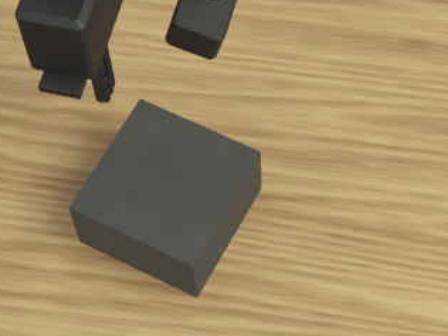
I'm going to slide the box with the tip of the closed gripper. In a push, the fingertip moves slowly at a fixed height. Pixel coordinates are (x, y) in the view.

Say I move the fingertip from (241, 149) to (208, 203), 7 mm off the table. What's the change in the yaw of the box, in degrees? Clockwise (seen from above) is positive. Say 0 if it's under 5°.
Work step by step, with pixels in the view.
In the view, it goes mostly down.
The center of mass is at (168, 197). Projected to the push's height, it's at (170, 210).
The push's line passes right of the center of mass.
Pushing down, right of the center of mass, turns it clockwise.
Answer: 18
